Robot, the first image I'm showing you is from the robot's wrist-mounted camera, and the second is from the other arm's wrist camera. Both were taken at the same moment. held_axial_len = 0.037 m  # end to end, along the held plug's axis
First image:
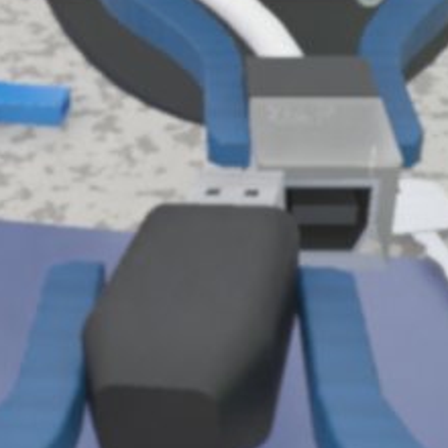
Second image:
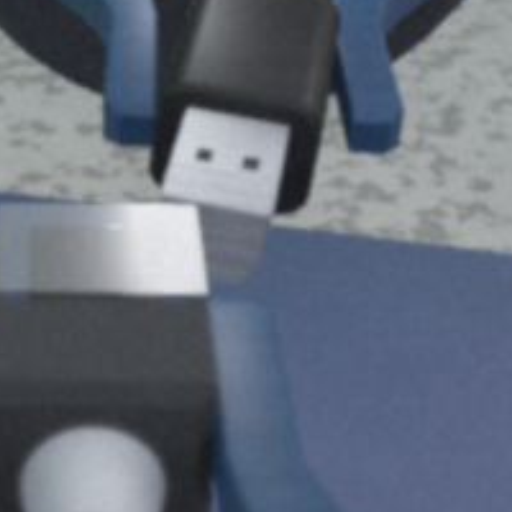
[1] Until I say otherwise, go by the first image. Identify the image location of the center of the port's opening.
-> [325, 219]

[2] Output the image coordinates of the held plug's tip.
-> [243, 204]

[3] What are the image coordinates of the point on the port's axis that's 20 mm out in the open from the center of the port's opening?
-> [353, 357]

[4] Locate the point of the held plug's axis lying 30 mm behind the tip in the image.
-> [179, 372]

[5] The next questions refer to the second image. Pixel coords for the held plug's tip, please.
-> [209, 243]

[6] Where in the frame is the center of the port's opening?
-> [95, 283]

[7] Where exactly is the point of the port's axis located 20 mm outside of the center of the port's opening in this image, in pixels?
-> [97, 170]

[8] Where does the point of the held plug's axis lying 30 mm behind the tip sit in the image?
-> [260, 46]

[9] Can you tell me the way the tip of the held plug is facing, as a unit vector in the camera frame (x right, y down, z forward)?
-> [-0.21, 0.57, -0.79]

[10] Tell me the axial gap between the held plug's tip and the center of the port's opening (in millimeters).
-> 1 mm

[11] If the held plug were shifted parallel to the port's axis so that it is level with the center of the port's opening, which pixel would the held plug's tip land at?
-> [211, 252]

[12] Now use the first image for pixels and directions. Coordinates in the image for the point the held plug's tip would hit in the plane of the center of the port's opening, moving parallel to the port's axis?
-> [242, 196]

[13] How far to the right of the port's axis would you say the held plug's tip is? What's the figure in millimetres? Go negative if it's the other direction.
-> -8

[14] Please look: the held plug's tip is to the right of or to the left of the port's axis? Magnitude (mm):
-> Left, 8 mm

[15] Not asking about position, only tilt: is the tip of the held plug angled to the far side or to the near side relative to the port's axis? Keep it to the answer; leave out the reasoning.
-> Far side

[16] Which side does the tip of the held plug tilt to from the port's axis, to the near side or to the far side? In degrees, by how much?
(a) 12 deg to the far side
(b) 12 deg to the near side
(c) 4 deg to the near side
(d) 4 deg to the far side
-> a

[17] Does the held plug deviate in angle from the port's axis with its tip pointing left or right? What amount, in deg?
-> Right, 10 deg

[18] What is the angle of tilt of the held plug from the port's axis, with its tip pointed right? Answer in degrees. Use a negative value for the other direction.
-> 10

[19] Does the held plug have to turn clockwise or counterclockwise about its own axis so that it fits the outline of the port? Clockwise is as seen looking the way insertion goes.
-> Clockwise

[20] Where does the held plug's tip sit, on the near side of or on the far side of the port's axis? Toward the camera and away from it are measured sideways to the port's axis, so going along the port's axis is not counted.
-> Near side

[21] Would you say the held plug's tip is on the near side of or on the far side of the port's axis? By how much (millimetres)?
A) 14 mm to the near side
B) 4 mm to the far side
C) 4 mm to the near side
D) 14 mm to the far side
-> C

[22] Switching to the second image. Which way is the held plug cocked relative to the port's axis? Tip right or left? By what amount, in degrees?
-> Left, 13 deg

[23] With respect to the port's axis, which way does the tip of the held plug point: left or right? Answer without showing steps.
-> Left
